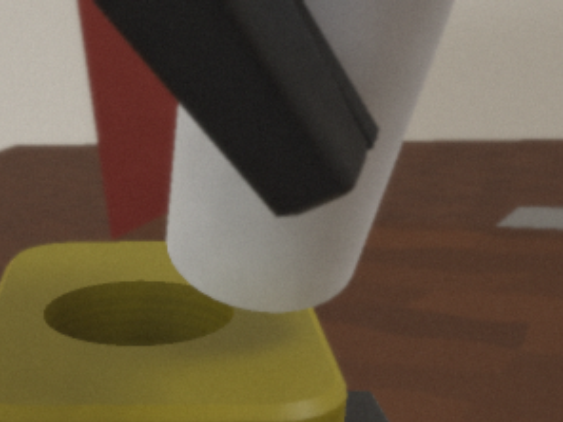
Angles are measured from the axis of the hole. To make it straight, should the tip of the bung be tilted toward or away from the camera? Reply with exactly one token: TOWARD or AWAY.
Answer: TOWARD
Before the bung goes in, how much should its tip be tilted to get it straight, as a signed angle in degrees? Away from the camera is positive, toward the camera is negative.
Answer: -23°
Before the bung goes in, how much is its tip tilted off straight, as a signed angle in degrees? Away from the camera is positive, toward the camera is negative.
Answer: +23°
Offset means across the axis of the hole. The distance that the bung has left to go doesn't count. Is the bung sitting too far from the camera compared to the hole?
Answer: No
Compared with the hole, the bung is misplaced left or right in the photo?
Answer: Right
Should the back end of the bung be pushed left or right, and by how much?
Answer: Left, 6°
